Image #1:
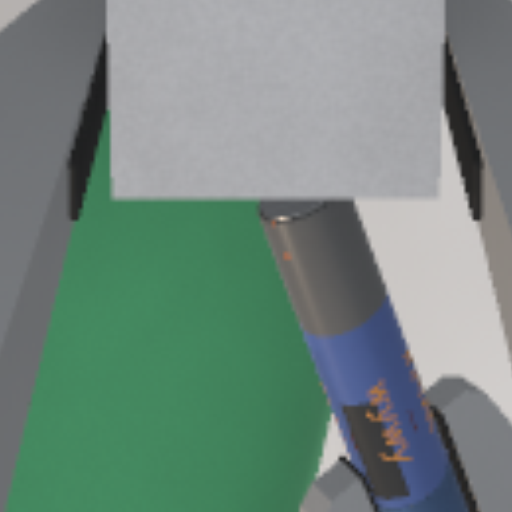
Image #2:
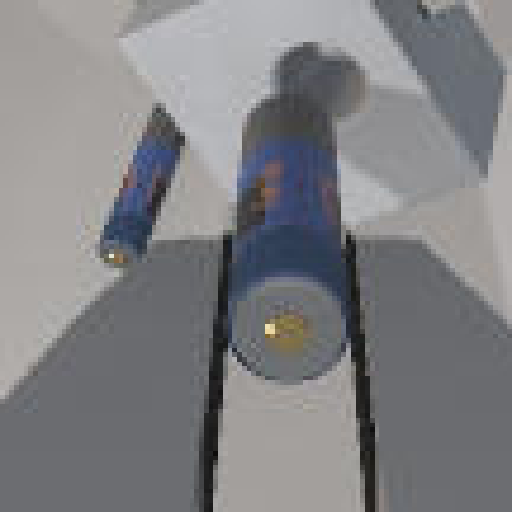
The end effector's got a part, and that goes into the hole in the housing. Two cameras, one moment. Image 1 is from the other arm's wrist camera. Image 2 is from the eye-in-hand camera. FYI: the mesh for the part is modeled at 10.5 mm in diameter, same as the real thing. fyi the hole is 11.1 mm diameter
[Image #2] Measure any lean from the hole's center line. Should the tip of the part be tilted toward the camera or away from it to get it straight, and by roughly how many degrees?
Toward the camera, 19.5°

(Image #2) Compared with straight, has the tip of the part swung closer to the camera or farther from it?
farther

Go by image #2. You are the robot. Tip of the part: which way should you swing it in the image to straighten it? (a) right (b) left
a

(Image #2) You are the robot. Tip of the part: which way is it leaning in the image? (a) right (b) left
b

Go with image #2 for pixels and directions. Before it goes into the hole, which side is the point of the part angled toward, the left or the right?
It's angled toward the left.

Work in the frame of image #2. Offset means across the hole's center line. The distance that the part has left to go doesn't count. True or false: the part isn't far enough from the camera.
False

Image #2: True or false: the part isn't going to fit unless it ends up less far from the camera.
True

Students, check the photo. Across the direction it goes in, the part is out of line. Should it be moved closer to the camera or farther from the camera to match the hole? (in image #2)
Closer

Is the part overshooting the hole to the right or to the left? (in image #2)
left

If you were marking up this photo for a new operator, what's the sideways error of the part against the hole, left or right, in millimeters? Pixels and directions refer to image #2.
Left, 1.4 mm
